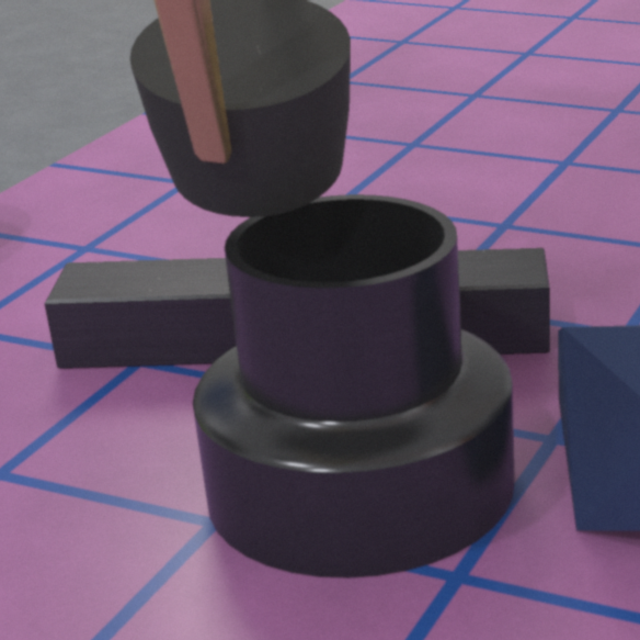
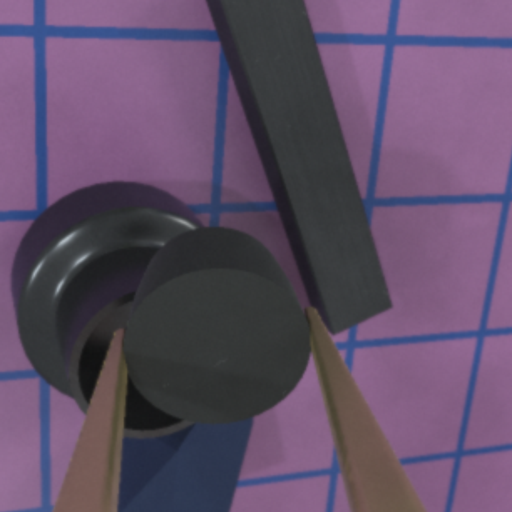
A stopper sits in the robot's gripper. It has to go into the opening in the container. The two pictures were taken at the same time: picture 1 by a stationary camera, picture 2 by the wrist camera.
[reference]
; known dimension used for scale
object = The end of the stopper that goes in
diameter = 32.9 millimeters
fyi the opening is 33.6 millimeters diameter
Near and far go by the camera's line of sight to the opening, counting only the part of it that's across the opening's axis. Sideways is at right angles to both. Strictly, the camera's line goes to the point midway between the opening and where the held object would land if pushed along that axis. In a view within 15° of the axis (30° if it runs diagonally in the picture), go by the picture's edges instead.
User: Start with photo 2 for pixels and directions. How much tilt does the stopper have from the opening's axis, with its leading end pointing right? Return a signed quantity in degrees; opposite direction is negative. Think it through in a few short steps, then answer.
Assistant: Leading end at (213, 288)
20 mm back along its center line: (217, 342)
If it were straight, that would be at (242, 331)
The difference has a component of 27.2 px left
At about 5.33 px/mm, that's 27.2 / 5.33 = 5.1 mm
Its rear end leans asin(5.1 / 20) = 15° that way, so its leading end points right
=> +15
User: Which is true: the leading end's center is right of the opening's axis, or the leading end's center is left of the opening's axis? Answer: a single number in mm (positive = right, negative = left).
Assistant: +18.6
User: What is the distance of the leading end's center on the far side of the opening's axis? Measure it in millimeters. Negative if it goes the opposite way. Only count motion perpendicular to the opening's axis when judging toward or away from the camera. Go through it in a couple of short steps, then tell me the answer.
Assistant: Photo 2: leading end at (213, 288), opening at (155, 364)
Photo 1: leading end at (257, 165), opening at (341, 238)
Let g be the gap along the axis, d the offset away from photo 2's camera, and s the offset to the right in photo 2
s ≈ 18.6 mm
In photo 2 it looks -9.3 mm out along the axis: 0.53 g + 0.85 d - 0.08 s = -9.3
In photo 1 it looks 13.2 mm out along the axis: 0.92 g + 0.39 s = 13.2
Solving: g = 6.5 mm, d = -13.2 mm
=> -13.2
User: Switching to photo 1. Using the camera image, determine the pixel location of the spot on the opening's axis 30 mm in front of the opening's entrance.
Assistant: (326, 54)
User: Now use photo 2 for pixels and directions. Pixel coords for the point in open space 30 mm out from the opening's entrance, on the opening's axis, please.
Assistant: (189, 441)
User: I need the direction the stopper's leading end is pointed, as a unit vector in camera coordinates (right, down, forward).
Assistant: [-0.06, -0.47, 0.88]
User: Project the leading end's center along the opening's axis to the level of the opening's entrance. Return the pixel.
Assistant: (204, 276)
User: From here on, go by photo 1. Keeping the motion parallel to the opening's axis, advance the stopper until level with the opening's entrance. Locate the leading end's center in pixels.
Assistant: (261, 200)
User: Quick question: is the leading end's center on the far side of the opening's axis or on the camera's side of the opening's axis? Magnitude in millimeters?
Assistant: 19.1 mm to the far side
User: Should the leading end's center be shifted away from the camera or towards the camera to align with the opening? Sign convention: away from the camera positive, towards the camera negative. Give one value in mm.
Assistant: -19.1
